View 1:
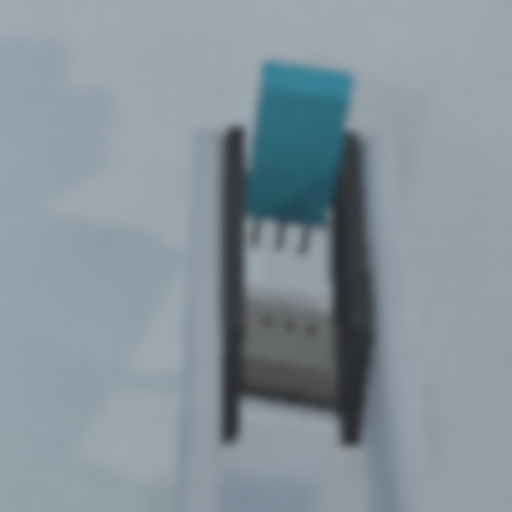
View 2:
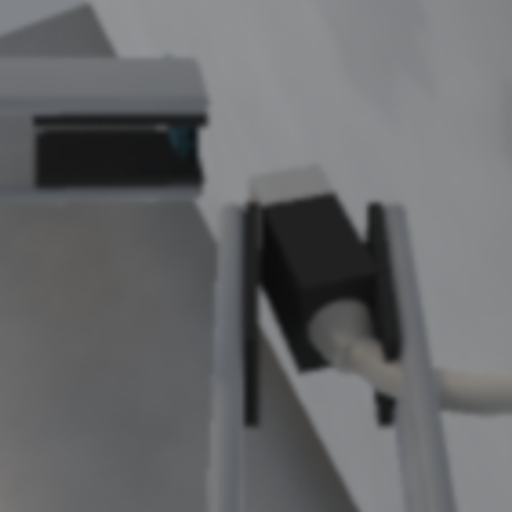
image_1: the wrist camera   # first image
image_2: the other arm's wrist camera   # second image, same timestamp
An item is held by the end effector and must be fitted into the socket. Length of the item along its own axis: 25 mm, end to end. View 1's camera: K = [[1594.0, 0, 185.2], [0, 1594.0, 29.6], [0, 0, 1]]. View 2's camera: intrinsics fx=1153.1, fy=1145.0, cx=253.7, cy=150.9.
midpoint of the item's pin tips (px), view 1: (278, 248)
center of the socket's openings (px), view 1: (289, 325)
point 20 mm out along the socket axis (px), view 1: (313, 212)
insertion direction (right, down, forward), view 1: [-0.08, 0.73, 0.67]
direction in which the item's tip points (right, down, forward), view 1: [-0.07, 0.74, 0.67]
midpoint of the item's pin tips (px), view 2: (197, 154)
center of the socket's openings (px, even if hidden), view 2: (283, 212)
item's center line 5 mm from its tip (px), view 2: (190, 137)
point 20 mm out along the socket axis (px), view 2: (245, 136)
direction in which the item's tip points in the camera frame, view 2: [0.28, 0.55, -0.78]
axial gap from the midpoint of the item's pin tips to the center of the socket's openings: 21.9 mm
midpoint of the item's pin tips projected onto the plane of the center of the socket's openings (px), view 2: (234, 239)
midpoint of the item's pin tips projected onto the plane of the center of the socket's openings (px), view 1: (254, 373)
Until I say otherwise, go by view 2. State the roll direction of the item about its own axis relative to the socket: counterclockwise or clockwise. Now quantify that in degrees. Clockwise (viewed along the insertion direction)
0°
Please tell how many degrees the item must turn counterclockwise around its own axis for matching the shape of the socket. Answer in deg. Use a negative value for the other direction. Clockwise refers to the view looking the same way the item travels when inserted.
0
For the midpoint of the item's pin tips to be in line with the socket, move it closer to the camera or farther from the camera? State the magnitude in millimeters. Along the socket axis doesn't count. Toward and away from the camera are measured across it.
closer, 0.7 mm
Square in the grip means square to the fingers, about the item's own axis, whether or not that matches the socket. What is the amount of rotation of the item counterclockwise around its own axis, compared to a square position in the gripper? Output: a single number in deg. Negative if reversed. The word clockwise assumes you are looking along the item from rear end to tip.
-6
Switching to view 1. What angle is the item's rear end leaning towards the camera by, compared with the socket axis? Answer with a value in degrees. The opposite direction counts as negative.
0
